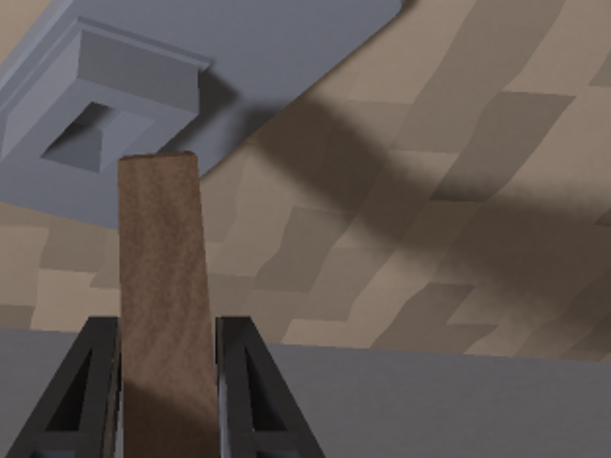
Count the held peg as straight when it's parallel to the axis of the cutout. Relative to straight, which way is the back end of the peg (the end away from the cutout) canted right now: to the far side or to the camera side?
Far side
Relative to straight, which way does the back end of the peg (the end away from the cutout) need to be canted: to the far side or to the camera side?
Camera side
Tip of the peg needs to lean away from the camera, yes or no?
Yes
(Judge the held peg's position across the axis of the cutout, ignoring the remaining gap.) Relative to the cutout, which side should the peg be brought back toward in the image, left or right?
Left
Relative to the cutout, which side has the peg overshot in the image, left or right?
Right
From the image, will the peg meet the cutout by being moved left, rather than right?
Yes
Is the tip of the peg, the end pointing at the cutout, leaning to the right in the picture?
No
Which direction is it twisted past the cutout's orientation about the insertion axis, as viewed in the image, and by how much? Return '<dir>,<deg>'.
counterclockwise,29
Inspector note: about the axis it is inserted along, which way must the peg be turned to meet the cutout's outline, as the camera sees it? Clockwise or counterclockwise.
clockwise
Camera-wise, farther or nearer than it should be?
Nearer
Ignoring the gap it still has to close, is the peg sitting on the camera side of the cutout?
Yes
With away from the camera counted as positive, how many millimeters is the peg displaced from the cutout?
-13 mm
